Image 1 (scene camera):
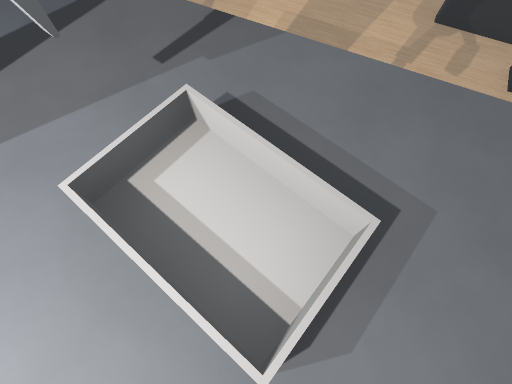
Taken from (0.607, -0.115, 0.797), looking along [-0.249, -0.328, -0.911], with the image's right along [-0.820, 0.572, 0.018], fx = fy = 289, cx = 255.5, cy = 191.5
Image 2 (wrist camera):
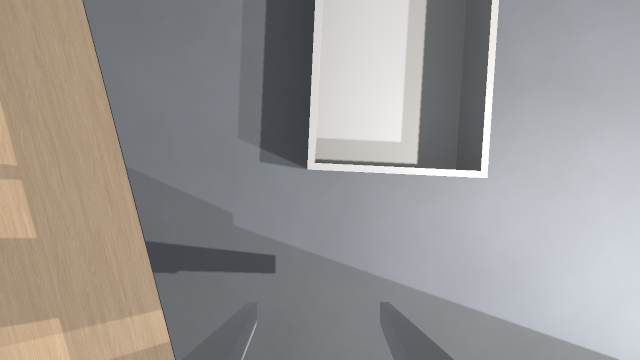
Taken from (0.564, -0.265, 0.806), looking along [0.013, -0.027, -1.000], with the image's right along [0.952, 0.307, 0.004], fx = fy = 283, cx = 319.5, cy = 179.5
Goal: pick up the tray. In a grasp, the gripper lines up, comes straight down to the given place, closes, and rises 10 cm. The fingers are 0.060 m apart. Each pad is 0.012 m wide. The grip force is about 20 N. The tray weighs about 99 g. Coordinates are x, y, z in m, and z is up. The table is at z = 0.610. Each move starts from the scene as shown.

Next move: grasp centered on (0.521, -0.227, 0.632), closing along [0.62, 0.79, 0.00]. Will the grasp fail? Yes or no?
Yes

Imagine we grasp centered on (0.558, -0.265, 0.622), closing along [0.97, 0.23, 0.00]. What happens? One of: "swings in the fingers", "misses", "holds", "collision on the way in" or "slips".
collision on the way in

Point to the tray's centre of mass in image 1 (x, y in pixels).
(220, 216)

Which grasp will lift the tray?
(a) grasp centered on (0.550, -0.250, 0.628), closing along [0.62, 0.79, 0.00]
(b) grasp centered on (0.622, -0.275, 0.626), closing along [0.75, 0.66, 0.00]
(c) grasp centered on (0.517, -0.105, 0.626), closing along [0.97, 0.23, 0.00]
(a)
